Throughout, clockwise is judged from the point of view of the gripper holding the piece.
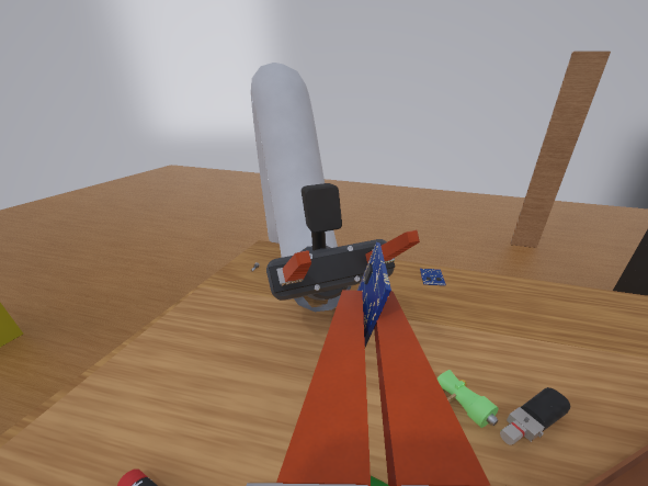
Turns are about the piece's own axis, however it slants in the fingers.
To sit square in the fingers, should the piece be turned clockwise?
no
